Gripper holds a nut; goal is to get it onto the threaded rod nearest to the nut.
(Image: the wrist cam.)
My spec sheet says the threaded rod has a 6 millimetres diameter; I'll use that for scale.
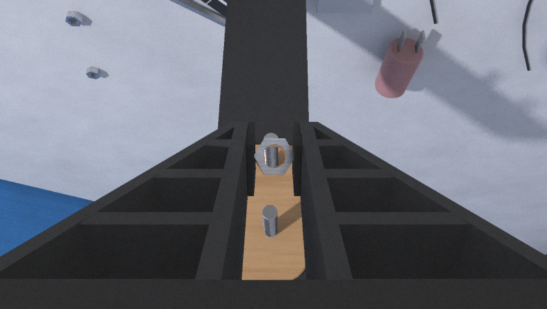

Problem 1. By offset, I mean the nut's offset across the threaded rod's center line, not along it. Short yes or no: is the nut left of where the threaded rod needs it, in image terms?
No

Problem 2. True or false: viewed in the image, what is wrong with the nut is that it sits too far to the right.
True

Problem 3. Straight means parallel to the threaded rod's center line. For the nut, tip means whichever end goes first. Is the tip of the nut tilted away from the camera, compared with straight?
Yes

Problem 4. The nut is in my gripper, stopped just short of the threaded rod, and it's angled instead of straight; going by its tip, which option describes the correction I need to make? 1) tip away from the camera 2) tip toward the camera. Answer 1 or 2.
2

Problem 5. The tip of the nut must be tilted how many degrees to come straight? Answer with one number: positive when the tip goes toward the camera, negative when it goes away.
+20.4°
